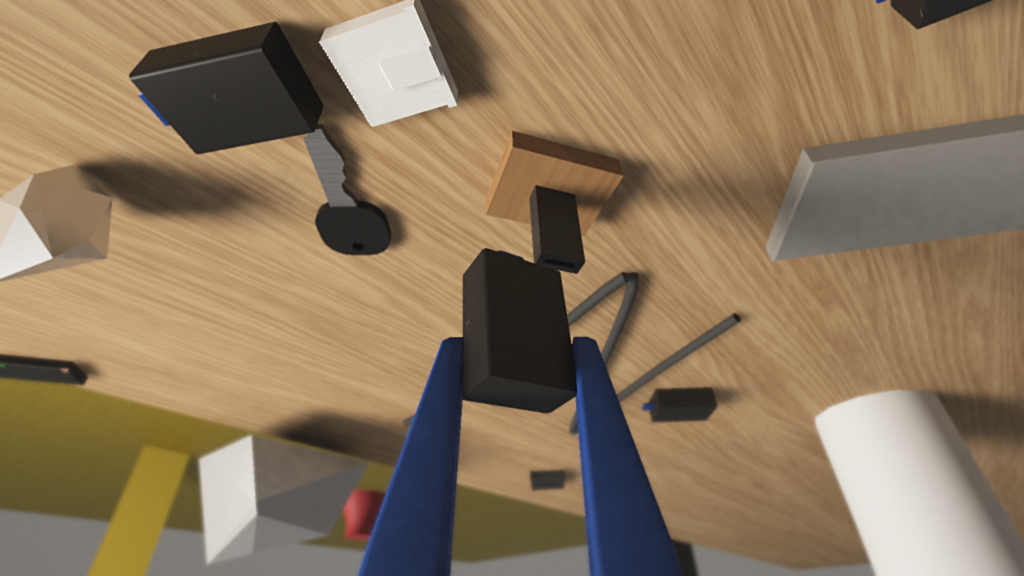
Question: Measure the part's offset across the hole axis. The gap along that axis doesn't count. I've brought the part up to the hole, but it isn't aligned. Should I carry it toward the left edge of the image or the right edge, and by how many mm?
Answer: The right edge, 11.7 mm
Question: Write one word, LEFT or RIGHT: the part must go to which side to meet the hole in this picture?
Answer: RIGHT
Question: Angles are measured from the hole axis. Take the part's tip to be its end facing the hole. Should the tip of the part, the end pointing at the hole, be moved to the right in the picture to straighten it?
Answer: Yes
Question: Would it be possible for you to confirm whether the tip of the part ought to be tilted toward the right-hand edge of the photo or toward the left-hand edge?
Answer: It ought to be tilted toward the right-hand edge.
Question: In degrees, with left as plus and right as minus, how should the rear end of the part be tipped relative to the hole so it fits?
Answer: +2°
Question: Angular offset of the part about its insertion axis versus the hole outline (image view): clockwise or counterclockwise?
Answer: clockwise
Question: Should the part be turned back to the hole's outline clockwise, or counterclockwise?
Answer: counterclockwise
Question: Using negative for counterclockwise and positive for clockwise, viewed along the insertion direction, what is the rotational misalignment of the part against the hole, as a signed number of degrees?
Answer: +11°
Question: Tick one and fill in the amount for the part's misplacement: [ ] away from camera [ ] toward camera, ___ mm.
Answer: Toward camera, 6.3 mm
